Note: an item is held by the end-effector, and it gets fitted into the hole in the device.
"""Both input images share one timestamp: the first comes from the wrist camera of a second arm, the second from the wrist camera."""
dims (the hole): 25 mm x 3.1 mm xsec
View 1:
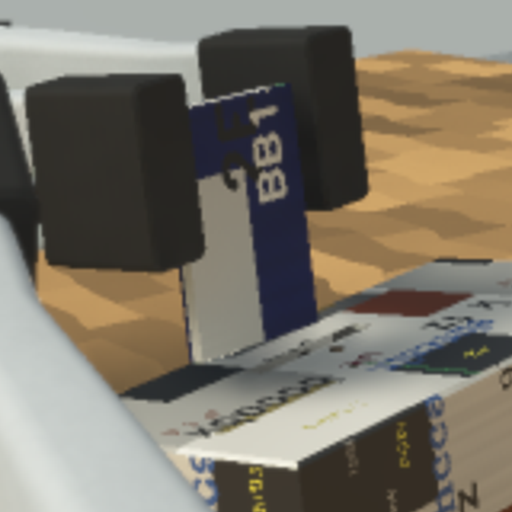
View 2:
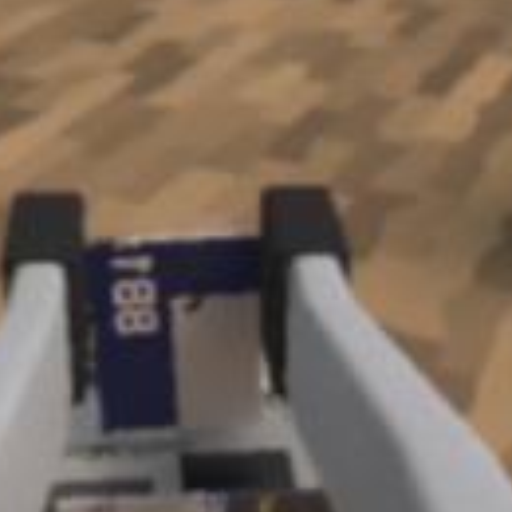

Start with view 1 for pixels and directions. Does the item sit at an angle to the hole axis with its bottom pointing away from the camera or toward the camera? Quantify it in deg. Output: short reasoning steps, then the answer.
If it were straight, the item would be seen about 76° from end-on
It's seen about 79° from end-on
Its top leans 79 - 76 = 3° away from the camera, so its bottom points toward the camera
Answer: toward, 3°
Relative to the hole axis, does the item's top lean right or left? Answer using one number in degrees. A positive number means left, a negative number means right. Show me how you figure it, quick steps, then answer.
Bottom at (255, 342)
30 mm back along its center line: (228, 112)
If it were straight, that would be at (227, 113)
The difference has a component of 0.7 px right
At about 7.98 px/mm, that's 0.7 / 7.98 = 0.1 mm
Its top leans asin(0.1 / 30) = 0° that way
Answer: 0
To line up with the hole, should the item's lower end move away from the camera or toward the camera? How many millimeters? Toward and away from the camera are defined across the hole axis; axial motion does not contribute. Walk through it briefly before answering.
View 1: bottom at (255, 342), hole at (309, 348)
View 2: bottom at (182, 423), hole at (107, 448)
Let g be the gap along the axis, d the offset away from view 1's camera, and s the offset to the right in view 1
s ≈ -6.7 mm
In view 1 it looks 1.4 mm out along the axis: 0.97 g + 0.25 d = 1.4
In view 2 it looks 11.3 mm across the axis (right is positive): -0.81 d - 0.59 s = 11.3
Solving: g = 3.8 mm, d = -9.1 mm
Answer: away, 9.1 mm
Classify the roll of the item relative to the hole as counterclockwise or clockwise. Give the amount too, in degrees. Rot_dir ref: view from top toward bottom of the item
clockwise, 1°
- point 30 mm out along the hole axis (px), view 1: (282, 125)
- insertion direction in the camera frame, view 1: [0.15, 0.98, 0.15]
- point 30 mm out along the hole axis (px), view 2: (99, 274)
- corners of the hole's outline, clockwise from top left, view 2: (24, 445), (189, 438), (190, 450), (23, 458)
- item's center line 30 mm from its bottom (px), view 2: (172, 250)
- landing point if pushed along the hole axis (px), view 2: (182, 443)
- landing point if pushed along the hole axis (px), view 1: (259, 370)
